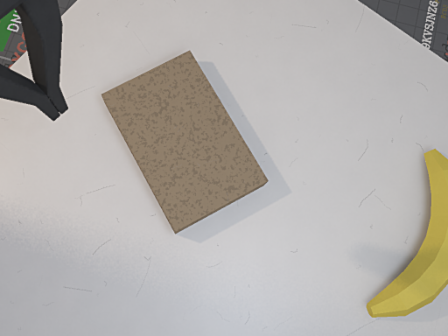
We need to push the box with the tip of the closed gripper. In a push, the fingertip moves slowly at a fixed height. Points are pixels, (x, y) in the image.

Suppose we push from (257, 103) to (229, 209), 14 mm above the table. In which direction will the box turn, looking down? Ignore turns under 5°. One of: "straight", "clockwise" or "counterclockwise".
clockwise
